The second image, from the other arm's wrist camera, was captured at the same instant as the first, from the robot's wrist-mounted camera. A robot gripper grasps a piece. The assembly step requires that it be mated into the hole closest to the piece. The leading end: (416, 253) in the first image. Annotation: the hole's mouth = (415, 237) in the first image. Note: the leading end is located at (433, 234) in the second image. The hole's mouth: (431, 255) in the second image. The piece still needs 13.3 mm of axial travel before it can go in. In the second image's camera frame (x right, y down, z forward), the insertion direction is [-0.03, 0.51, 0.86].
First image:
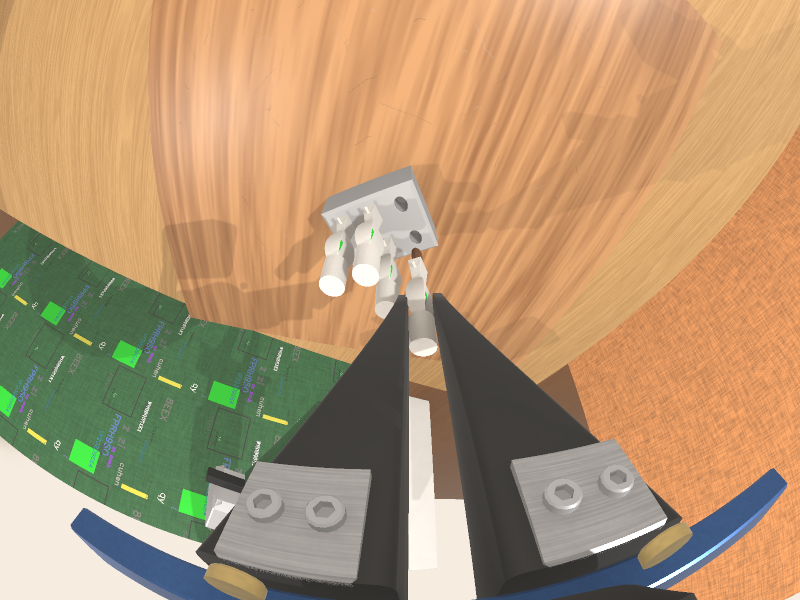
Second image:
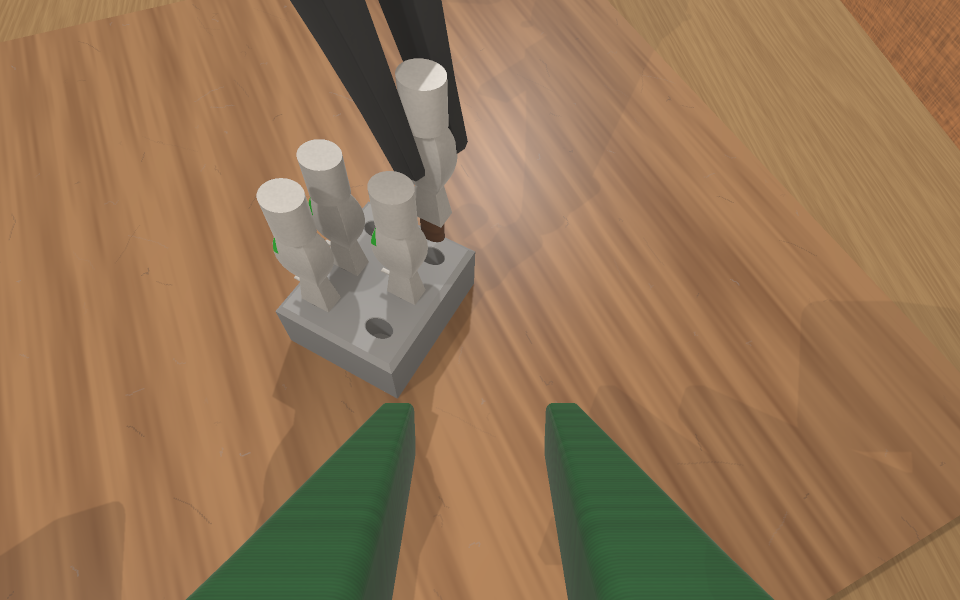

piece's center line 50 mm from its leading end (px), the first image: (421, 324)
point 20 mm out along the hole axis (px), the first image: (417, 258)
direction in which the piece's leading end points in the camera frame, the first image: [0.00, -0.70, 0.71]
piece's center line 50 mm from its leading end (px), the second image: (424, 114)
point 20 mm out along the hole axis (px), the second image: (428, 219)
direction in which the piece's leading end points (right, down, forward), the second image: [-0.02, 0.51, 0.86]
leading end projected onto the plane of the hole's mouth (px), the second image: (434, 258)
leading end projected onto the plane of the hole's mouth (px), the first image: (415, 239)
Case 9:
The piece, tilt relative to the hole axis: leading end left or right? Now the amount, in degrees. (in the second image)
0°
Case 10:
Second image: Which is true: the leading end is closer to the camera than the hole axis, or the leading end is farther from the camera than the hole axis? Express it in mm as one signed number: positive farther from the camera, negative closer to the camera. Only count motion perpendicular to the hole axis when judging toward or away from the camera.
-1.2
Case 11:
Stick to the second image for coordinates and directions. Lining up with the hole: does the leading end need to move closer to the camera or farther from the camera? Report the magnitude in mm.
farther, 1.2 mm
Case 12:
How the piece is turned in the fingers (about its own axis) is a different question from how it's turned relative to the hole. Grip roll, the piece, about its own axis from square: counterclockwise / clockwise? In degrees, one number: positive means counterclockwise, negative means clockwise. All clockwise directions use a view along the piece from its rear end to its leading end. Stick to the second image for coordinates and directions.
17
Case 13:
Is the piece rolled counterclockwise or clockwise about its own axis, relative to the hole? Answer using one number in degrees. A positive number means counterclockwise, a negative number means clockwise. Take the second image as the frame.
0
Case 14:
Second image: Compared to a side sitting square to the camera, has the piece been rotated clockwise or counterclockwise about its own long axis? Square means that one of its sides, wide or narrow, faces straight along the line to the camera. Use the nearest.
clockwise
